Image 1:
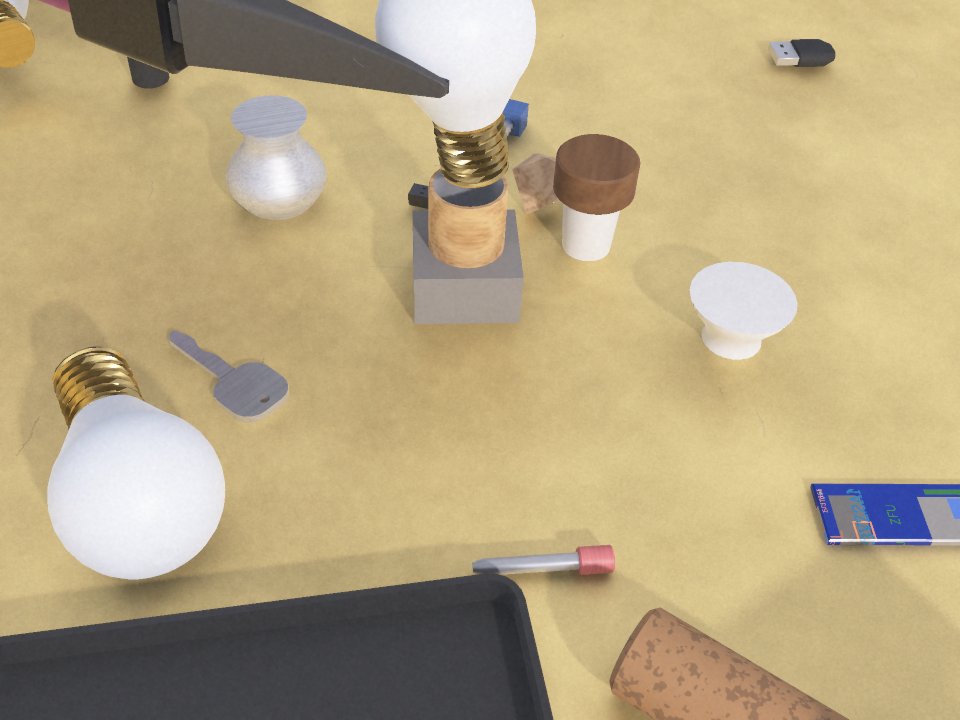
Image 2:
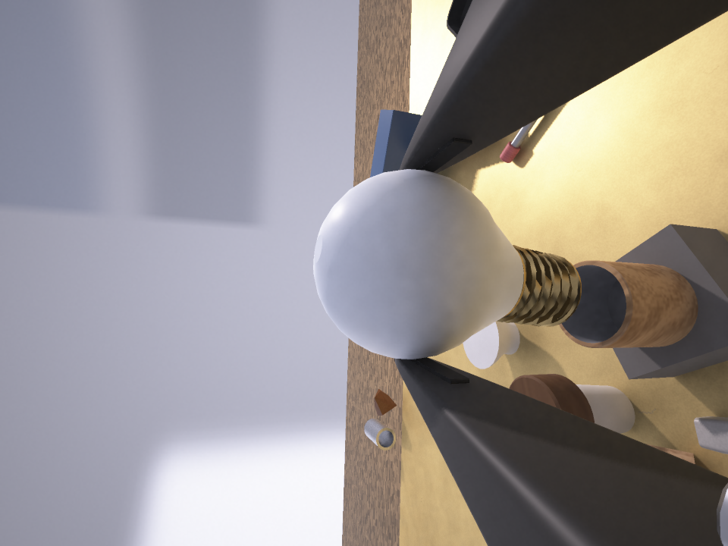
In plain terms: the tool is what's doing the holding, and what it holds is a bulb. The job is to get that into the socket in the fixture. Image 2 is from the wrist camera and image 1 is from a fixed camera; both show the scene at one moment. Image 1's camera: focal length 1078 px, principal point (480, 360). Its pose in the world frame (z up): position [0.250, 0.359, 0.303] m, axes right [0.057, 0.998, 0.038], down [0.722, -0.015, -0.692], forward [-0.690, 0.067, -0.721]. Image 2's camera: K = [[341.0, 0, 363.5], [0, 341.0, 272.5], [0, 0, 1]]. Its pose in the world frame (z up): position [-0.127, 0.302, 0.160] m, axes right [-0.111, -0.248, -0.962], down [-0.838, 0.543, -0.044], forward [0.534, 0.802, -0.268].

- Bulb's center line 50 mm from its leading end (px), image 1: (458, 49)
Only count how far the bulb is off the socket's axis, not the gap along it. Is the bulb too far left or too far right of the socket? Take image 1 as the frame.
right
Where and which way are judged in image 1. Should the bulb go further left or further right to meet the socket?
left
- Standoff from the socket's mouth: 12 mm
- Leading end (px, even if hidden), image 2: (548, 291)
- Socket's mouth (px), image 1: (468, 184)
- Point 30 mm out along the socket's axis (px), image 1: (471, 117)
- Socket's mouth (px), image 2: (587, 303)
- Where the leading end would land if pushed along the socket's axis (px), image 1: (474, 193)
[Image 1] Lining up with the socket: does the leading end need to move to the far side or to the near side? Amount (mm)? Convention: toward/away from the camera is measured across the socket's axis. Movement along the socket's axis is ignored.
Far side, 6 mm
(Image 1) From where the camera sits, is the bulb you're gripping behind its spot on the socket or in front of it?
In front
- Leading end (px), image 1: (475, 167)
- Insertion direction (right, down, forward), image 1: [-0.04, 0.69, 0.72]
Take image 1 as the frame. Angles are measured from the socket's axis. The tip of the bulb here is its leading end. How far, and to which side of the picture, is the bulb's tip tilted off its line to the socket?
9° to the right
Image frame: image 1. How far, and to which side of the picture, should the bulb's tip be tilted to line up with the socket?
9° to the left
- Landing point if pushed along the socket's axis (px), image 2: (576, 292)
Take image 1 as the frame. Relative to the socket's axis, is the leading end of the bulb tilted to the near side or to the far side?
Far side
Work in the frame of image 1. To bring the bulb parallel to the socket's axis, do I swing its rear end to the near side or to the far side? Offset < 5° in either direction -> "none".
none
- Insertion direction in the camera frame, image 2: [0.96, 0.04, 0.27]
